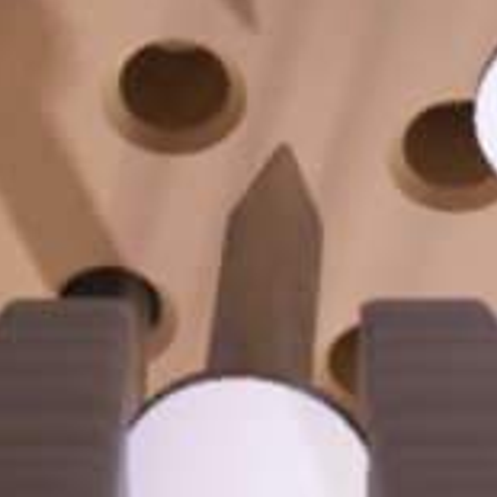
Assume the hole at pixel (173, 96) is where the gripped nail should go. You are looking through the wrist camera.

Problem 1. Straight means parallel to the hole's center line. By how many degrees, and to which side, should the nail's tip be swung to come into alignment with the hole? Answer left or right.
5 degrees, left
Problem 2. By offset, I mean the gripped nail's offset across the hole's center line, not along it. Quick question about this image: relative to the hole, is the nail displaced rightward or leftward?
It's displaced rightward.
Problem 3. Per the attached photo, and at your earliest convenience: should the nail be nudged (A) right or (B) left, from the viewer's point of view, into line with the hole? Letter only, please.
B
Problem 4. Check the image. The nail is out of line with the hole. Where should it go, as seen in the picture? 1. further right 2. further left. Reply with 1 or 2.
2
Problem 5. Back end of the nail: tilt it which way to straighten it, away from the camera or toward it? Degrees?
Away from the camera, 5°
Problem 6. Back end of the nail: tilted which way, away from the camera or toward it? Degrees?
Toward the camera, 5°
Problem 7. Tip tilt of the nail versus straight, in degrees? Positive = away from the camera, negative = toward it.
+5°
